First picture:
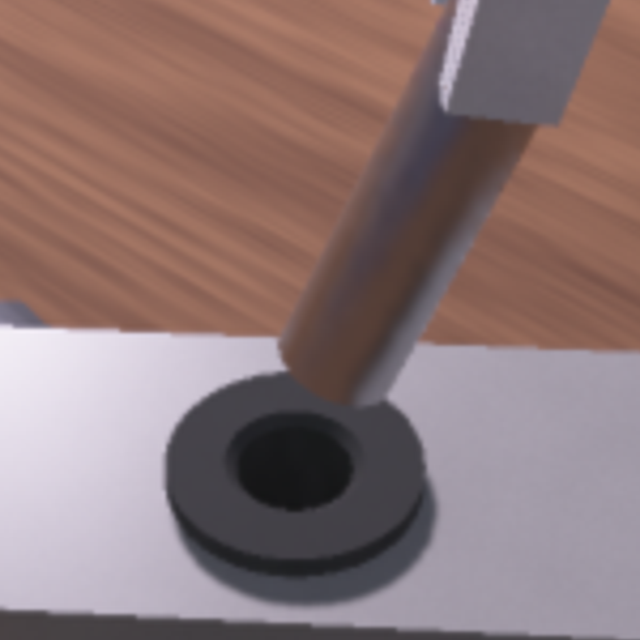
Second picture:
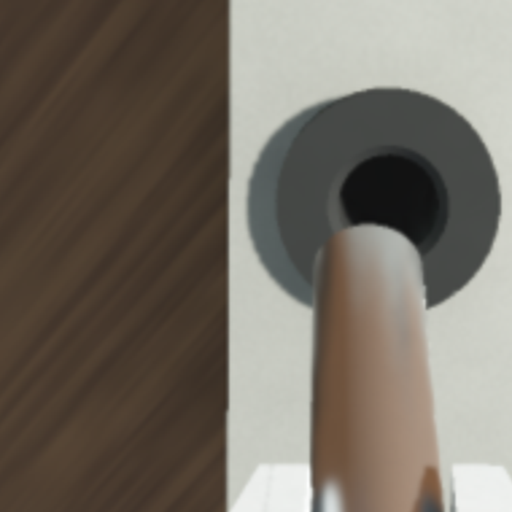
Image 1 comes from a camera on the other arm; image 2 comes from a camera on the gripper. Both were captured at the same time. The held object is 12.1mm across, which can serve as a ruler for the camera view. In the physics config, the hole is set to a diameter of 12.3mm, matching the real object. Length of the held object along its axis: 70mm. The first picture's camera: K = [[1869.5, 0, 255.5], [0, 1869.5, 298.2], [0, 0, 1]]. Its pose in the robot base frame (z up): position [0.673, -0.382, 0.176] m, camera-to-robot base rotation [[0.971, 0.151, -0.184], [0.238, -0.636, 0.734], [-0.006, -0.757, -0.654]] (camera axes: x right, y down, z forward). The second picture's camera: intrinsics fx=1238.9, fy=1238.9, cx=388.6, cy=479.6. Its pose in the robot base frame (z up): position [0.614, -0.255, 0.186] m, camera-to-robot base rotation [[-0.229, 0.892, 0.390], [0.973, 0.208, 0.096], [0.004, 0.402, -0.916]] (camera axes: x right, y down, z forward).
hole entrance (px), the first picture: x=294, y=460
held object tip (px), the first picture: x=335, y=361
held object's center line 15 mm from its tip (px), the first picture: x=395, y=248
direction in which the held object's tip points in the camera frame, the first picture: [-0.35, 0.73, 0.59]
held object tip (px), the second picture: x=367, y=272
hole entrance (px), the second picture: x=388, y=207
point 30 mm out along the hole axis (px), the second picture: x=389, y=268
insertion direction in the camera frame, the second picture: [0.00, -0.40, 0.92]
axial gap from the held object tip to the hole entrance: 16 mm
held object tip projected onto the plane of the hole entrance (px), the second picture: x=369, y=239
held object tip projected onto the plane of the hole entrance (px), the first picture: x=332, y=476
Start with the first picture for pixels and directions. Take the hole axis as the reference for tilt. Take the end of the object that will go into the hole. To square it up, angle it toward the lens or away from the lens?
Away from the lens
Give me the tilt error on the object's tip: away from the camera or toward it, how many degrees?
Toward the camera, 2.5°
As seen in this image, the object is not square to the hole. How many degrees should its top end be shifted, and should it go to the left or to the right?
20.7 degrees, to the left
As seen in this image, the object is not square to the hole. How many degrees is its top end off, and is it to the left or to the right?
20.7 degrees, to the right
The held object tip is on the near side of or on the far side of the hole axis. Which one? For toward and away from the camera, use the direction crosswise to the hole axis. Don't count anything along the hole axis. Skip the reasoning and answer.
near side
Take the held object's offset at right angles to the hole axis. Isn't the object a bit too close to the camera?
Yes
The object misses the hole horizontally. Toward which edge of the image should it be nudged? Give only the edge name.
left
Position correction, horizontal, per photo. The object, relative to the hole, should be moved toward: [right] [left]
Left
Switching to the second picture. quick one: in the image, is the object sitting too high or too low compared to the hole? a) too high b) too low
b
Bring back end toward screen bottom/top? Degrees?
Toward screen top, 20.8°
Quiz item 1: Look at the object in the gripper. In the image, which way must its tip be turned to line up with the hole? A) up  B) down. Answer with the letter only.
B
